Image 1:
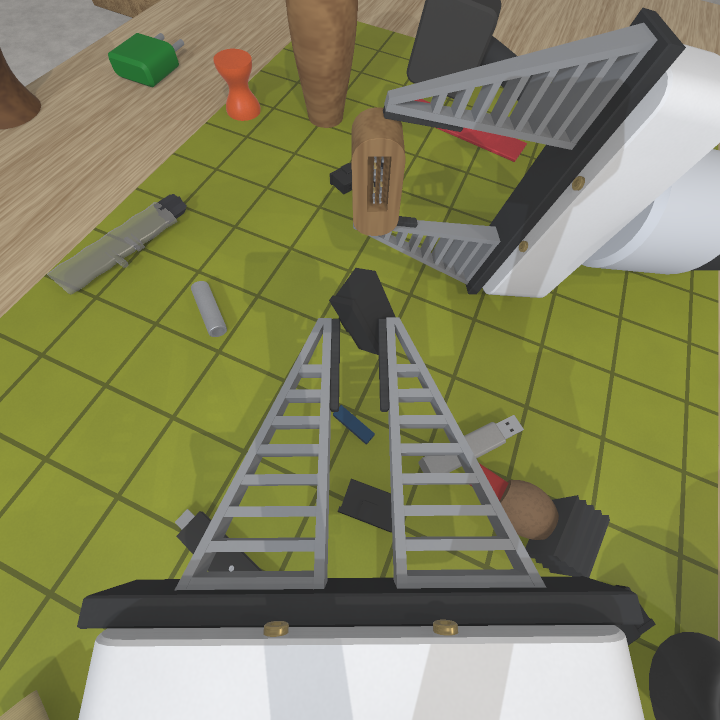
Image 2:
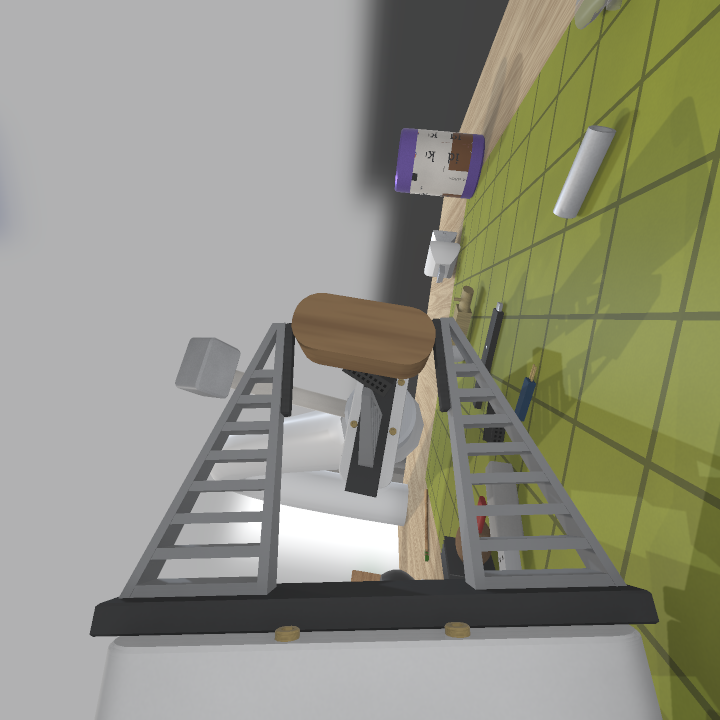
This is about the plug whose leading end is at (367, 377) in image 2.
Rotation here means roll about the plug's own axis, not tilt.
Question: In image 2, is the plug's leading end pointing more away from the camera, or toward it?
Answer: Toward
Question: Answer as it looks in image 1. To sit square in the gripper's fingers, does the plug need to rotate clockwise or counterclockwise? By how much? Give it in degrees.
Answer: 24 degrees clockwise
